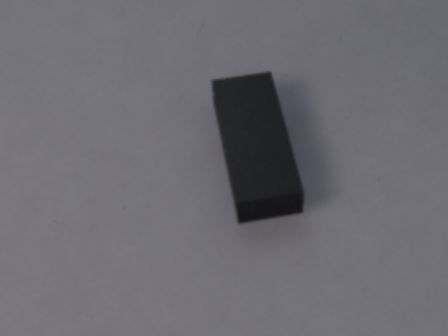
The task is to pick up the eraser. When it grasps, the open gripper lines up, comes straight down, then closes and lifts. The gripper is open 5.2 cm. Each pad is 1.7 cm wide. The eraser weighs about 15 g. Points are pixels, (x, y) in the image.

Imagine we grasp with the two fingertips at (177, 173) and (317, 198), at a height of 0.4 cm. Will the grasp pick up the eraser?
Yes
